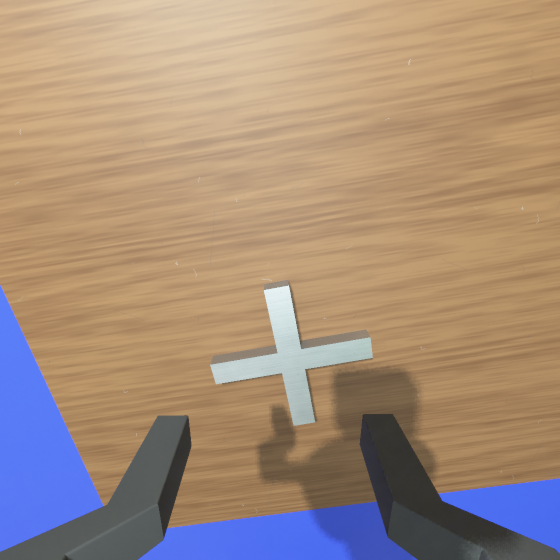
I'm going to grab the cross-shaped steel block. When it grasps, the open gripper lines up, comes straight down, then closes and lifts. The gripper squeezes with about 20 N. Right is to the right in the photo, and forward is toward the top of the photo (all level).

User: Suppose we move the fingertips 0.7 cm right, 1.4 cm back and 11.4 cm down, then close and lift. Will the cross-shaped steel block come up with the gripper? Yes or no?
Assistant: Yes

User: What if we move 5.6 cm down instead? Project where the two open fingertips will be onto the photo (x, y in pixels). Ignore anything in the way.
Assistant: [219, 338] and [331, 337]

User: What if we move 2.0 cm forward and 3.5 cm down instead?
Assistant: [208, 318] and [342, 318]

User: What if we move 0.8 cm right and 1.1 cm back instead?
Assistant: [220, 458] and [385, 457]

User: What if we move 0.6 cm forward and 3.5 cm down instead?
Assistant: [210, 350] and [340, 350]

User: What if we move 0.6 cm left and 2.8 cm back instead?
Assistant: [178, 499] and [335, 497]

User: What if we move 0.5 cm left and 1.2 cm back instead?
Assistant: [178, 462] and [342, 461]

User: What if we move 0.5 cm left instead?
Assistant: [173, 431] and [344, 430]
